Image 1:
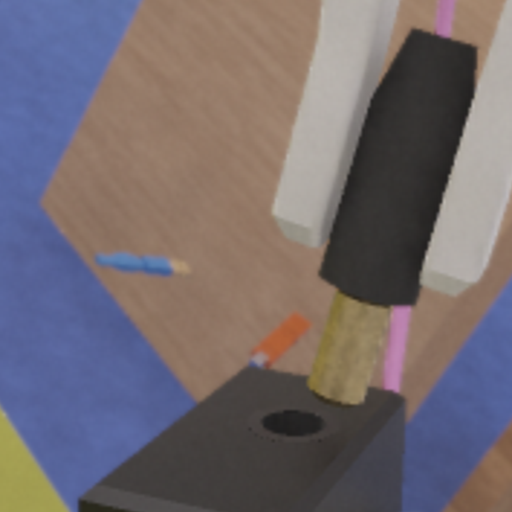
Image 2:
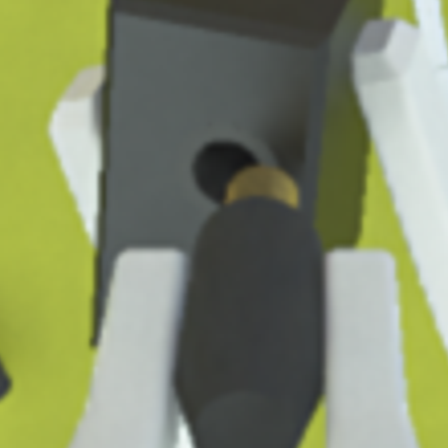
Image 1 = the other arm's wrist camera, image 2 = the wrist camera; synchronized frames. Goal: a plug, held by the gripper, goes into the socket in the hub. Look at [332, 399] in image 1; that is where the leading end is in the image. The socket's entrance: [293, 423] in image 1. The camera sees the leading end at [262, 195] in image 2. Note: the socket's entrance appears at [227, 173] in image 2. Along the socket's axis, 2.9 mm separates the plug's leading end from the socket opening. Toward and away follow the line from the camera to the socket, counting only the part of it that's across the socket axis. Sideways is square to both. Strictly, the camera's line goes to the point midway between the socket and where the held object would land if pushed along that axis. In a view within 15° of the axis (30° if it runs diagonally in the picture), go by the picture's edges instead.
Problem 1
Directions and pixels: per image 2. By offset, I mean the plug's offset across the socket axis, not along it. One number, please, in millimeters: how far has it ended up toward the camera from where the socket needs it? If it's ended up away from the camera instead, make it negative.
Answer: +2 mm
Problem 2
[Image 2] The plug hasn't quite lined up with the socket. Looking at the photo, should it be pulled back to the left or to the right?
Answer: It should be pulled back to the left.
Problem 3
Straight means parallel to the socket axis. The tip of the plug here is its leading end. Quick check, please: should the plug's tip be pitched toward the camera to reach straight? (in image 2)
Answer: Yes
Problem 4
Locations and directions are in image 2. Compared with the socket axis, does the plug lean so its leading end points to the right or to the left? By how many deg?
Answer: 9° left
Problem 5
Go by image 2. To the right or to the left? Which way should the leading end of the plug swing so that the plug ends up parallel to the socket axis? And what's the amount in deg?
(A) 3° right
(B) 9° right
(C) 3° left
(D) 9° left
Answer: B
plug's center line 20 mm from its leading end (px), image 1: [396, 194]
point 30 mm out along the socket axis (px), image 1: [302, 106]
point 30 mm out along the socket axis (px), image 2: [96, 407]
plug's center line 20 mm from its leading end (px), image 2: [253, 318]
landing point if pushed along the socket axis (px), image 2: [272, 176]
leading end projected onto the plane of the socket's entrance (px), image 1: [331, 428]
